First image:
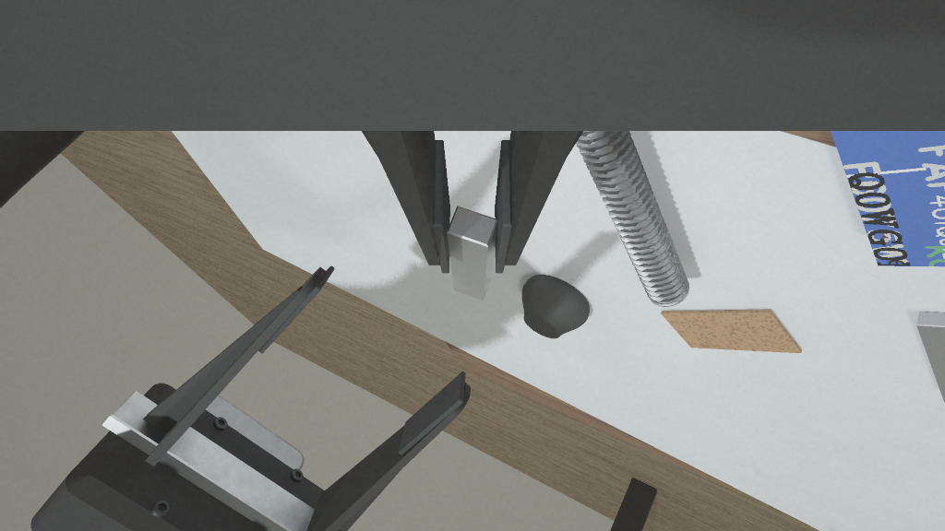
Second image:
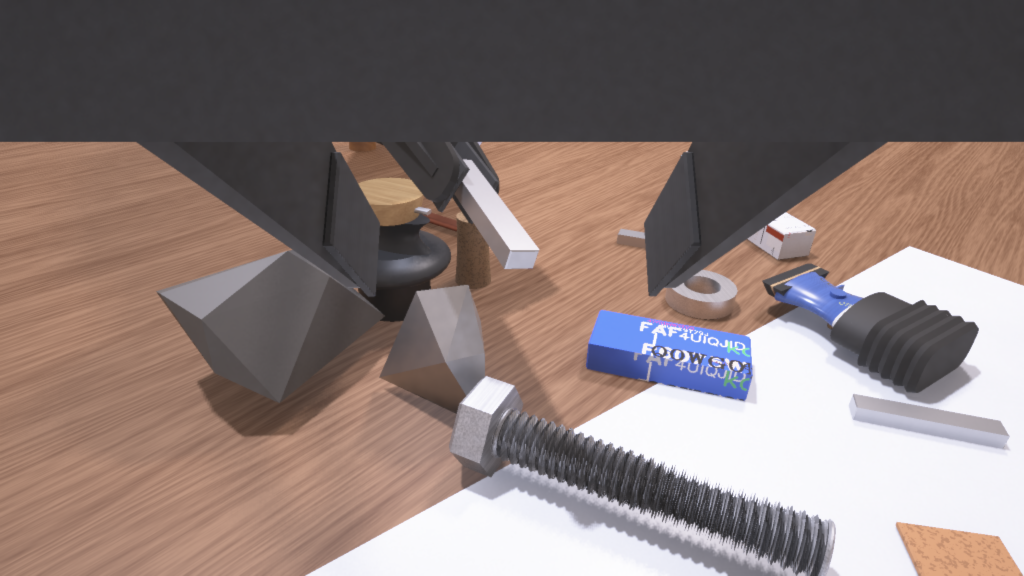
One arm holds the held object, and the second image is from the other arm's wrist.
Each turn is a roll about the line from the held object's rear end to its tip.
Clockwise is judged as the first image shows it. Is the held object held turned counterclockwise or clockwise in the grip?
clockwise
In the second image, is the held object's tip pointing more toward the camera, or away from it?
toward
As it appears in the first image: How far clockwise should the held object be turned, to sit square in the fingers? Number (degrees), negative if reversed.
-20
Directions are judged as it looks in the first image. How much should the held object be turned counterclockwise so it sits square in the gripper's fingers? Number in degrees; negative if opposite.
20
